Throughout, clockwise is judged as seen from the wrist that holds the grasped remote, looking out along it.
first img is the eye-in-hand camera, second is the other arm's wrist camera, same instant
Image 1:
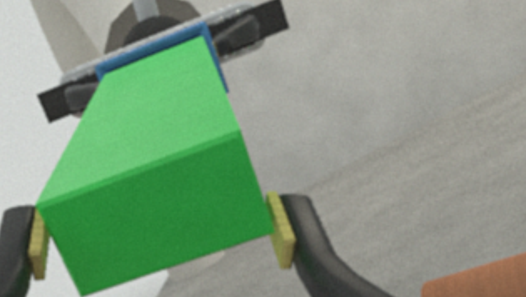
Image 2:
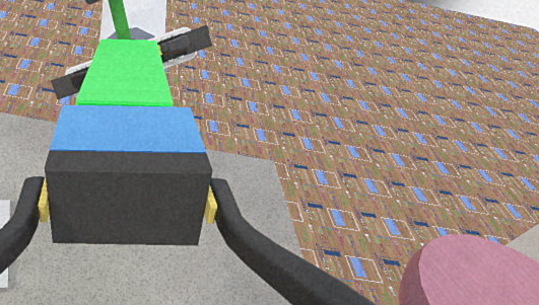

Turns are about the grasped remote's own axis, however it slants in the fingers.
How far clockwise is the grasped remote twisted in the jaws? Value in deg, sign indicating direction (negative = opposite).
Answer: -20
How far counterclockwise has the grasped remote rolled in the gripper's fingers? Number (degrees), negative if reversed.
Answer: 20
